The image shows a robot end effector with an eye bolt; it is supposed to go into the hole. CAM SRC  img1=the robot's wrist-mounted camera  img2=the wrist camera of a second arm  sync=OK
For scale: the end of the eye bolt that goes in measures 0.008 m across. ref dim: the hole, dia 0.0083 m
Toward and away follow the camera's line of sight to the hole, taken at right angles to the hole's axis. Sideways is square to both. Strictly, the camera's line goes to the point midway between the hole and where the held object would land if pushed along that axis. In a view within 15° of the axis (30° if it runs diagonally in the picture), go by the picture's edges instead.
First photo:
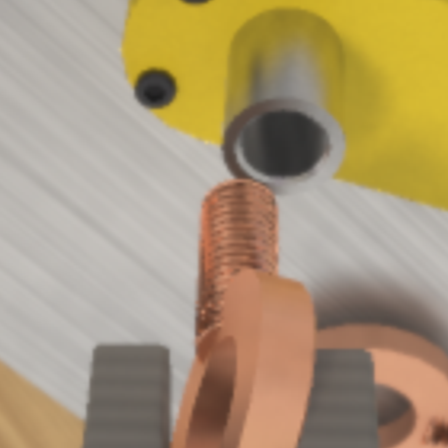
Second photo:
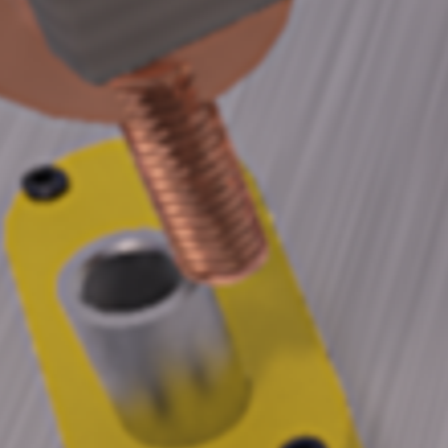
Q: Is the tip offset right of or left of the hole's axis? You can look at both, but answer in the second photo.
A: Right
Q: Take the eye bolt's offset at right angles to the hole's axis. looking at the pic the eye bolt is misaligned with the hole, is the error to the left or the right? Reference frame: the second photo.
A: to the right
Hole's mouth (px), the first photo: x=282, y=148
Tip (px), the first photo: x=239, y=207
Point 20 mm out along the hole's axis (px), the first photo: x=279, y=284
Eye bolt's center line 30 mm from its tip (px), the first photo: x=234, y=421
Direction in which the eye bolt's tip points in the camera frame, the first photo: [0.11, -0.72, 0.69]
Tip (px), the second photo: x=224, y=256
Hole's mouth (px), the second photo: x=130, y=276
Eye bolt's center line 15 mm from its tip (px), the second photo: x=168, y=116
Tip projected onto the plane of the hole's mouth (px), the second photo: x=227, y=262
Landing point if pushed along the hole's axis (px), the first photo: x=239, y=202
